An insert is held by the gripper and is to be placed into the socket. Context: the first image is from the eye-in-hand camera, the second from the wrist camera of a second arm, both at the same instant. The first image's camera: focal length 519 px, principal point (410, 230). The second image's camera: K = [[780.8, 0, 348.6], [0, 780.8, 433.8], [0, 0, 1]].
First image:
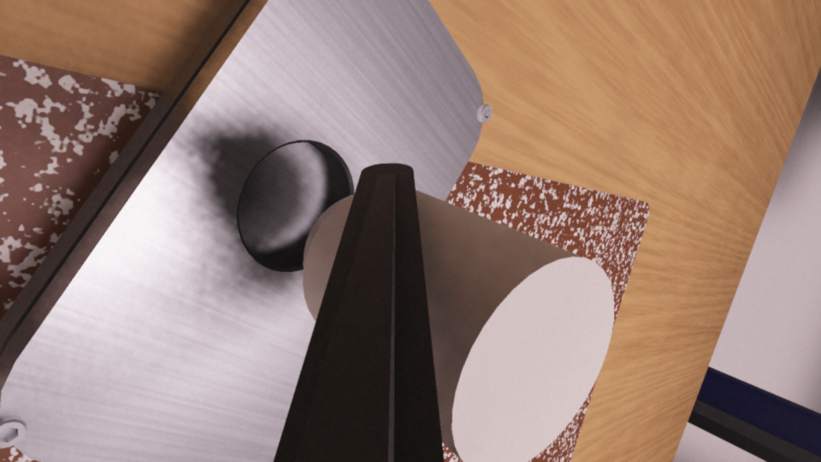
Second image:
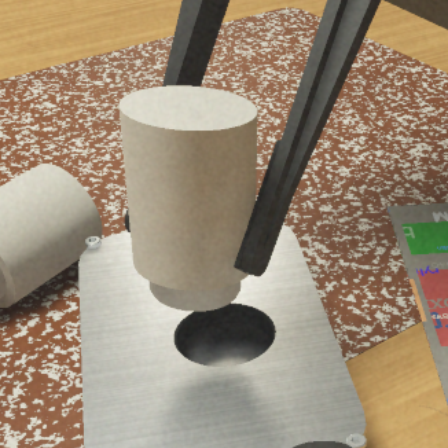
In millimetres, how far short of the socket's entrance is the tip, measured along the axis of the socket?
16 mm
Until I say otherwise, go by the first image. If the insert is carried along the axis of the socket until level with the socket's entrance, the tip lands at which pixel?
(314, 229)
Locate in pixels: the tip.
(356, 249)
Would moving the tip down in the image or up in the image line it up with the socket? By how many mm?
Up, 3 mm
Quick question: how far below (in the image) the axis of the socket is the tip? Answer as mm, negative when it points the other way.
3
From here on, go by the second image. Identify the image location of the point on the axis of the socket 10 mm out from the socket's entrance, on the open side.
(221, 307)
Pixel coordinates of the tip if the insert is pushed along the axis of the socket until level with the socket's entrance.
(202, 332)
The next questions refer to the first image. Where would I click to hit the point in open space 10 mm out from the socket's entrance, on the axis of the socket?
(325, 219)
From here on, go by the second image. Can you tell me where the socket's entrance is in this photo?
(224, 333)
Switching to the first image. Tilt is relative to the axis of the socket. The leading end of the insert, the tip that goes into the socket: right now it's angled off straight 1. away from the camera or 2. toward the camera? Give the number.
1
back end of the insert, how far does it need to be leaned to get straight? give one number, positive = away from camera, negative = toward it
+7°
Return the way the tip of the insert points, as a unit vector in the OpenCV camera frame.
[-0.59, -0.30, 0.75]
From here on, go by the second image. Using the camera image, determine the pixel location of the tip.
(195, 289)
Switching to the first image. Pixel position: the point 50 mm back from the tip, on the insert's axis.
(524, 357)
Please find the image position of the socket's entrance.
(301, 207)
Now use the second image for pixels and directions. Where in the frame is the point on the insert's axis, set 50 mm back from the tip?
(189, 120)
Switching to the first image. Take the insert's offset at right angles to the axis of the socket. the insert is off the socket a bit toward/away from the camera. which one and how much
away, 6 mm
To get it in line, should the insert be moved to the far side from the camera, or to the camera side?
To the camera side, 6 mm.
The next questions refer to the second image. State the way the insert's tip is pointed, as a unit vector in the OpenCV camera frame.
[-0.09, 0.77, 0.64]
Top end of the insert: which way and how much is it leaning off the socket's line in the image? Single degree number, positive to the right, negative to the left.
6°
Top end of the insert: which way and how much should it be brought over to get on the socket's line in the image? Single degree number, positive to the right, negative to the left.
-6°
